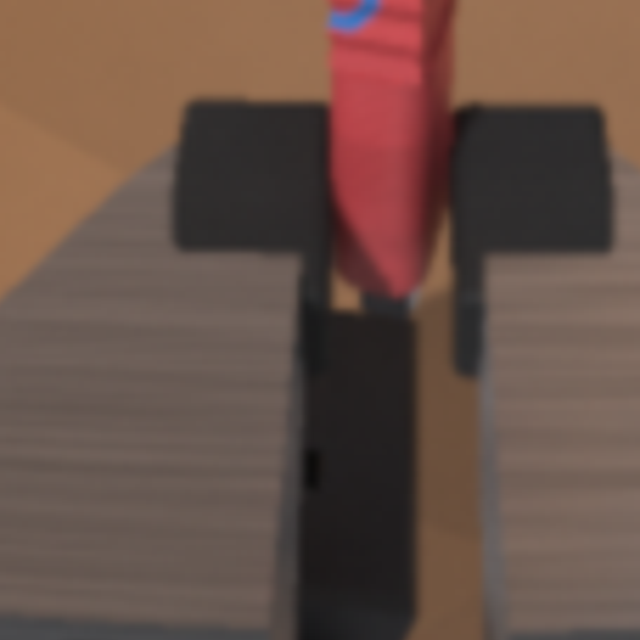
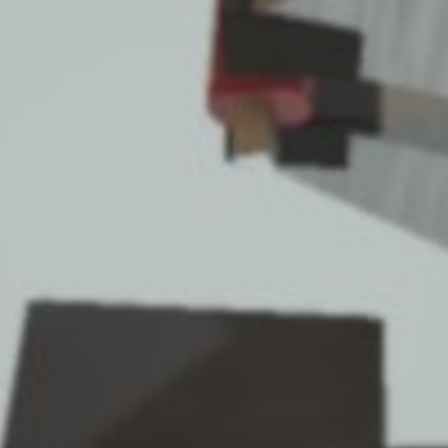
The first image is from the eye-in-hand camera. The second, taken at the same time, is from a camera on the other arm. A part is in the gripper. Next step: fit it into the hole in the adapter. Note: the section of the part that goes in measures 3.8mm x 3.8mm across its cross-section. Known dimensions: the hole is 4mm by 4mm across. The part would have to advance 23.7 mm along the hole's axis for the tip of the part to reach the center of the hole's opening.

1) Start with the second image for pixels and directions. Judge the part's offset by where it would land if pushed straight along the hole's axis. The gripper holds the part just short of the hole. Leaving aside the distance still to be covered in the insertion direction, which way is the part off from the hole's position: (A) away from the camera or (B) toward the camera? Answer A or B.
A
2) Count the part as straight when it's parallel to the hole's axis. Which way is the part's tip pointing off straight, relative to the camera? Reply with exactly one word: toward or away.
away
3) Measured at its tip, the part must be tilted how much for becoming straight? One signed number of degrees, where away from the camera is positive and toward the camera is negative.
-12°
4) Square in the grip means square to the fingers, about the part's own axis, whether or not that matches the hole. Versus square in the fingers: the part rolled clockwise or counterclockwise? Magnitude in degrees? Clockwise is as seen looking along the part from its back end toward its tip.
Can't tell exactly from this view: probably between 33° clockwise and 3° clockwise. A closer look or another angle would help.
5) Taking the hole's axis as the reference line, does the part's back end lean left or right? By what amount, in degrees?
0°
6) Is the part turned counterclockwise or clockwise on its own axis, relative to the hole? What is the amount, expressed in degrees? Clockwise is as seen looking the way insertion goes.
Can't tell exactly from this view: probably between 20° clockwise and 10° counterclockwise. I'd look again from closer, or from another side.
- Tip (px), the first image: (391, 296)
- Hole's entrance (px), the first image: (298, 467)
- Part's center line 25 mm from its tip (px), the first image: (394, 42)
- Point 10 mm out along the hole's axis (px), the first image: (319, 399)
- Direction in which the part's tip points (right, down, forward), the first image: [-0.01, 0.80, 0.60]
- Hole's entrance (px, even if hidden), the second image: (242, 338)
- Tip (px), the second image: (254, 164)
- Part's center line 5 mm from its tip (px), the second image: (256, 123)
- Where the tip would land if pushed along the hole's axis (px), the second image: (241, 356)
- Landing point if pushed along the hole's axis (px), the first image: (332, 471)
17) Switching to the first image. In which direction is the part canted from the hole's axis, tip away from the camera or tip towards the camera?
Away
